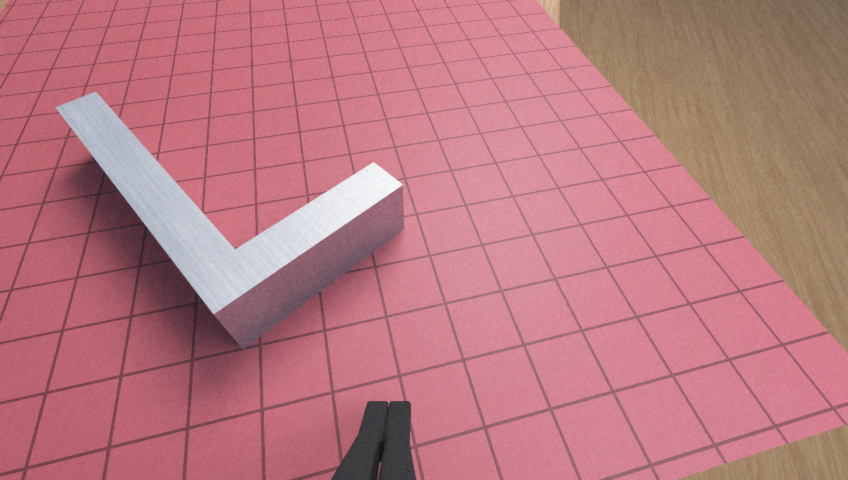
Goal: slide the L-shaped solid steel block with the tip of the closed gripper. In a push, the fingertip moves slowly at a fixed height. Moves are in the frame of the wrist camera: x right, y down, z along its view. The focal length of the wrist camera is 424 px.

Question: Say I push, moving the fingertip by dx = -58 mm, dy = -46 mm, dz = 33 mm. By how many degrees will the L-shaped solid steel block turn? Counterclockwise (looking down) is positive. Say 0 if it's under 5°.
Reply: 0
